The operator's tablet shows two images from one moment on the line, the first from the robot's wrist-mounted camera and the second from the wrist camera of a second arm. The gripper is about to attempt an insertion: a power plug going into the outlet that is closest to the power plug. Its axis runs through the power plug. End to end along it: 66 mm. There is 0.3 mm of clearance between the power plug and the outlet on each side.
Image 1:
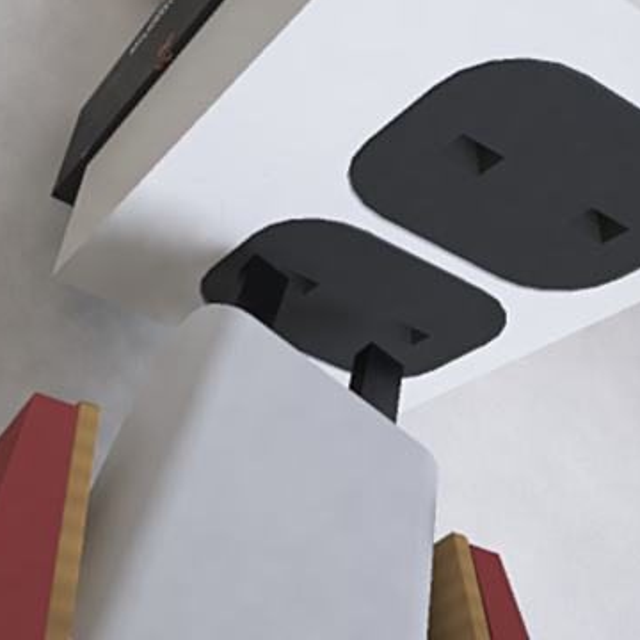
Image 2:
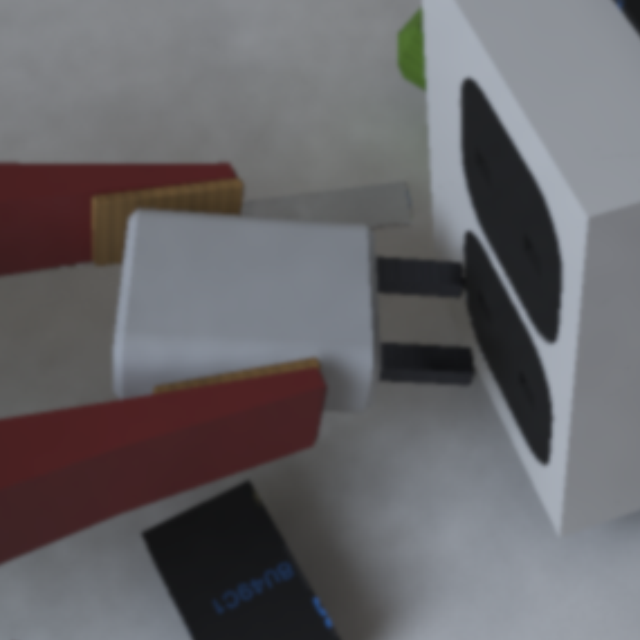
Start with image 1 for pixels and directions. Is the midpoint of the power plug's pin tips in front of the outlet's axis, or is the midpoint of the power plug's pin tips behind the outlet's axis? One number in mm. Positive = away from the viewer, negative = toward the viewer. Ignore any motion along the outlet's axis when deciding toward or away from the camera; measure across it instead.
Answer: -6.0

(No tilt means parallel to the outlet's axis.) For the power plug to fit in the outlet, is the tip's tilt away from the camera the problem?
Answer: Yes

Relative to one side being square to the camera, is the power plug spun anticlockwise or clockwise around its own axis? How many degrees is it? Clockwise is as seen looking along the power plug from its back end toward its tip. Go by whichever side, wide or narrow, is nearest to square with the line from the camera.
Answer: Clockwise, 27°
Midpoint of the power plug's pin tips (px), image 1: [323, 315]
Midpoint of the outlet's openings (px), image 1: [350, 308]
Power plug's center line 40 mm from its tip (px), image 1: [261, 545]
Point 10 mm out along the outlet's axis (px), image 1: [347, 365]
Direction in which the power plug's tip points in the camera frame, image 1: [0.26, -0.46, 0.85]
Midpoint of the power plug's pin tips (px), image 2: [467, 322]
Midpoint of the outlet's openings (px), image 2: [505, 347]
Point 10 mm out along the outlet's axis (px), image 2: [457, 363]
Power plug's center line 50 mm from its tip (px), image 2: [207, 307]
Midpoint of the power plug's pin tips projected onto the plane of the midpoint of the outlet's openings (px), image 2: [492, 314]
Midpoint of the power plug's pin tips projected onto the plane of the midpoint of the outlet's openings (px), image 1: [325, 285]

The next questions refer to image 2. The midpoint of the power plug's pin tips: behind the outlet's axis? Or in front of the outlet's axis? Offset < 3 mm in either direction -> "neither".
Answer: neither

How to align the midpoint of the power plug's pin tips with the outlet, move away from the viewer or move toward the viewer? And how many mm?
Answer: Toward, 1.8 mm
